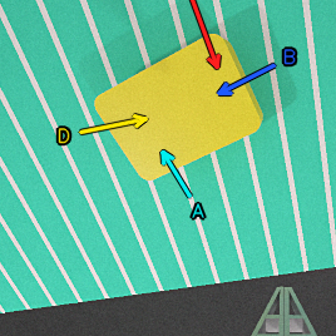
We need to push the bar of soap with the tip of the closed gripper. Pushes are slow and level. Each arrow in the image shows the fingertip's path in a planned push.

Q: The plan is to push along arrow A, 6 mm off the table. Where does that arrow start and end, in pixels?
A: From (189, 195) to (162, 152)

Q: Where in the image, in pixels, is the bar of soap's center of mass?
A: (184, 111)

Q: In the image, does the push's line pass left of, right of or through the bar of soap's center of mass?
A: Left of it

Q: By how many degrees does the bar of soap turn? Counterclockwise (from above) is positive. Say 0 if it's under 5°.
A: -15
